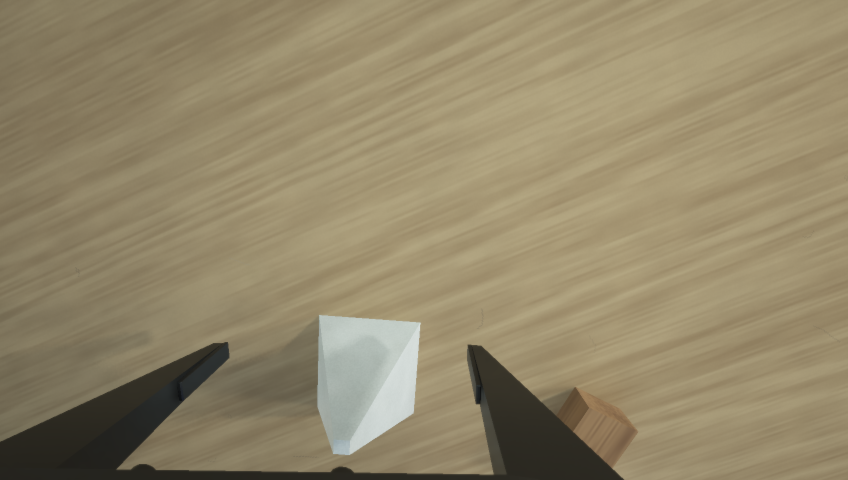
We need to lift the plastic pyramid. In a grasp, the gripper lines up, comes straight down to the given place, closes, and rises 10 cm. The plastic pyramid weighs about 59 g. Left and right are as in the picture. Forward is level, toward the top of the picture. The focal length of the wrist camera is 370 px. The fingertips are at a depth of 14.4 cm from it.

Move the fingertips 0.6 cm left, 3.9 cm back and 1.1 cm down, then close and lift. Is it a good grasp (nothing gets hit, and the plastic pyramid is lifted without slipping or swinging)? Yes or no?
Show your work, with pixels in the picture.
Open fingertips: (238, 419) and (449, 422)
Their height above the table: 4.0 cm
Way in: clear.
The fingers overlap it by 2.1 cm from their tips.
Width at the pads: 2.2 cm
Once gripped, the pads press on it about 20° from head-on.
Weight: about 59 g
Center of mass: (361, 383), 0.4 cm horizontally from the middle of where it's gripped
The pads can hold that.
Answer: Yes

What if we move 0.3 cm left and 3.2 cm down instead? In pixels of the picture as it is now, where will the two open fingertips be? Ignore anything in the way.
(258, 317) and (454, 319)

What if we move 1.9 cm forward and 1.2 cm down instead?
(240, 291) and (465, 293)

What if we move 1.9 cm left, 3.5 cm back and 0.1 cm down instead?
(193, 426) and (418, 429)

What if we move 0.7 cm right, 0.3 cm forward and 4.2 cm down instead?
(286, 304) and (472, 306)

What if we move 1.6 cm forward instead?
(225, 311) and (467, 313)

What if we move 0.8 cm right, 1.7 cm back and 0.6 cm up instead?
(246, 398) and (488, 401)

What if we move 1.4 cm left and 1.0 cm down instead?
(209, 337) and (431, 339)

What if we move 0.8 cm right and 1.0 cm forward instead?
(246, 325) and (487, 327)
